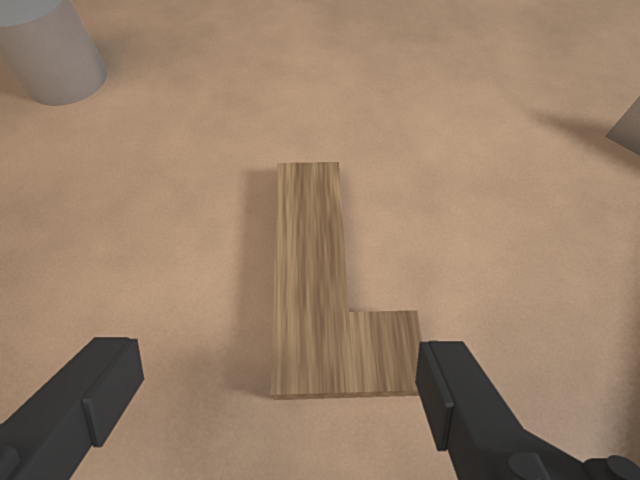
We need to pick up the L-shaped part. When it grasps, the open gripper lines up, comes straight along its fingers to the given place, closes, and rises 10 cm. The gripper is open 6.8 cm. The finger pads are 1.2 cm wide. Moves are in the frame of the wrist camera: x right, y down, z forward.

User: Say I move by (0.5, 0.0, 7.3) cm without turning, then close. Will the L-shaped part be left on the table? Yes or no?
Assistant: Yes

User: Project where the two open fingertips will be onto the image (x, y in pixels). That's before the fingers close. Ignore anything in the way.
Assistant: (228, 309) and (386, 310)
